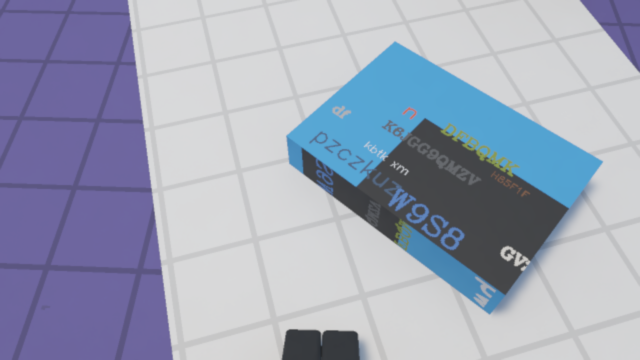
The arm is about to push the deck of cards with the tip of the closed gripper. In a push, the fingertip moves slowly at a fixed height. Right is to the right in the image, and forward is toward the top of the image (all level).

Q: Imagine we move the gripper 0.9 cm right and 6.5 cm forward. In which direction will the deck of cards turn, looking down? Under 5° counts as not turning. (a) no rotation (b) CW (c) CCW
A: b
